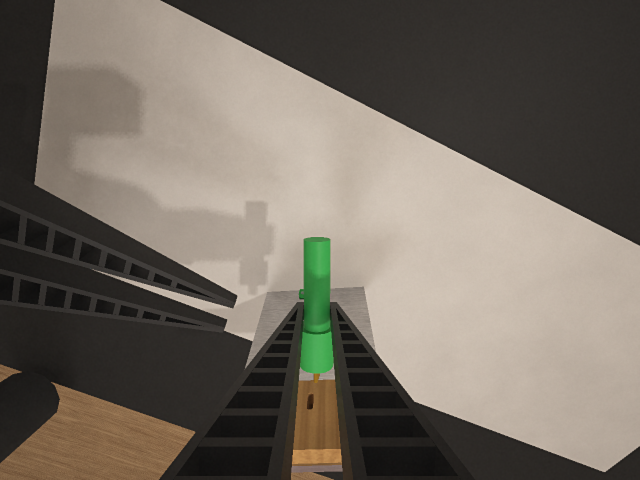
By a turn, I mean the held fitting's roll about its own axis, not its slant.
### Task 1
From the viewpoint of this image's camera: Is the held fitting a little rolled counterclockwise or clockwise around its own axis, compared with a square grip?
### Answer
Clockwise
